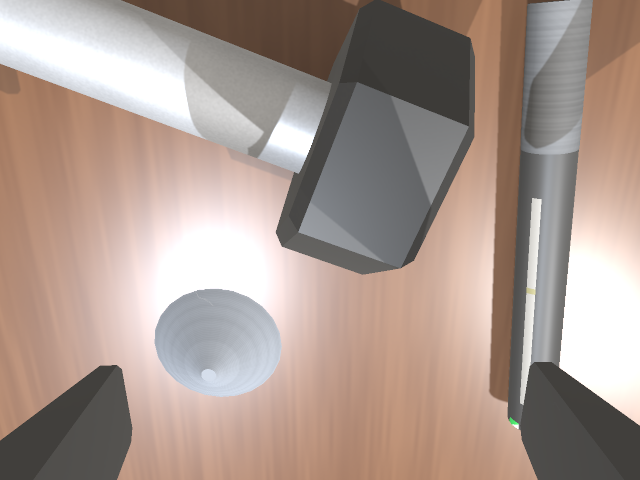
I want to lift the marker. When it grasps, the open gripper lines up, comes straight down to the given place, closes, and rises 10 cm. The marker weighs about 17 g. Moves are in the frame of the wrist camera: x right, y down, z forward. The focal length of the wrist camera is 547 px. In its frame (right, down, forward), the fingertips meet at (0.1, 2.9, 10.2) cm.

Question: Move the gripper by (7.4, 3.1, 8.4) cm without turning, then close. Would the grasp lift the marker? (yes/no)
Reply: no
